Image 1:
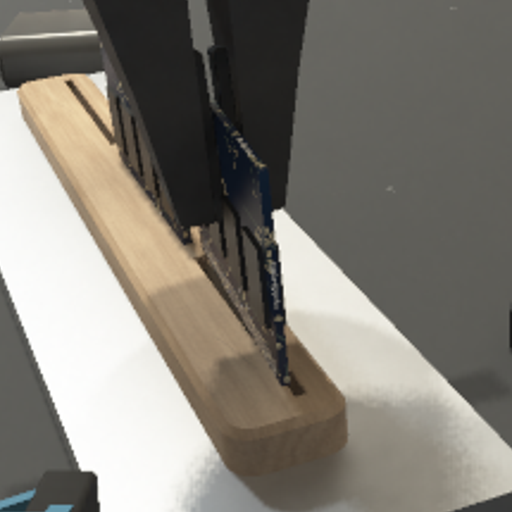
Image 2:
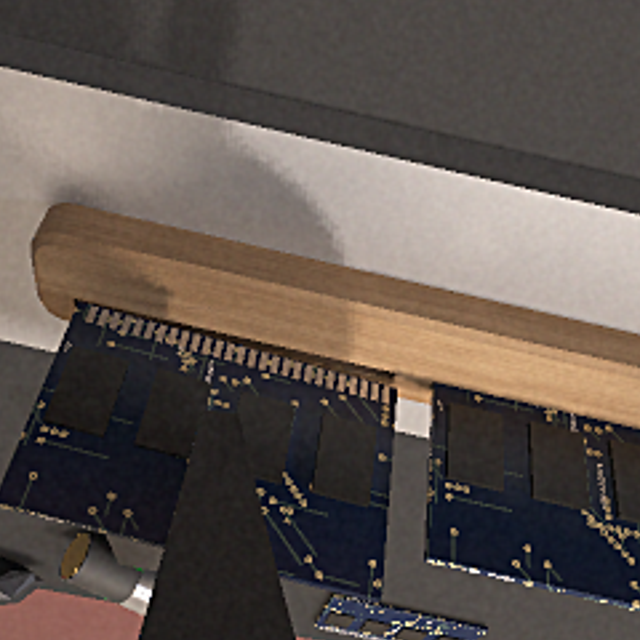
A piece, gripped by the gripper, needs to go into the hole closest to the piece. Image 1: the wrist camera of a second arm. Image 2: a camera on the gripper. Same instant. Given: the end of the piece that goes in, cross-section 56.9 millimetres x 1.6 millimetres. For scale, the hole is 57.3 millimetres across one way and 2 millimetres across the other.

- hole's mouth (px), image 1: [244, 318]
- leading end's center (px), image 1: [241, 309]
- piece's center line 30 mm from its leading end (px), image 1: [222, 155]
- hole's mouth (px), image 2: [233, 340]
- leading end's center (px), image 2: [239, 347]
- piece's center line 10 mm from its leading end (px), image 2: [228, 393]
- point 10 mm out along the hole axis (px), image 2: [222, 386]
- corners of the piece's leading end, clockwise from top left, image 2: [83, 301], [393, 386], [389, 391], [83, 307]
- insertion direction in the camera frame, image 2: [0.18, -0.81, 0.56]
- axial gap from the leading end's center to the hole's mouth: 1.3 mm
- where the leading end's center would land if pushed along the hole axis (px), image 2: [241, 341]
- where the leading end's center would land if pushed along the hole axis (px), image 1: [241, 315]
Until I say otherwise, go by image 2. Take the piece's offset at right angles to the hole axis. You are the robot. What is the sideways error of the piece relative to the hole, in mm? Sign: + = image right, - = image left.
+1.3 mm
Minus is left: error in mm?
1.3 mm
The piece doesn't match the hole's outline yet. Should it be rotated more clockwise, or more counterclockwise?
It should be rotated more counterclockwise.
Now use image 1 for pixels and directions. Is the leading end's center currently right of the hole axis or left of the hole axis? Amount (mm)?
left, 0.4 mm
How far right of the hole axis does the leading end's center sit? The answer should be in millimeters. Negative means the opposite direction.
-0.4
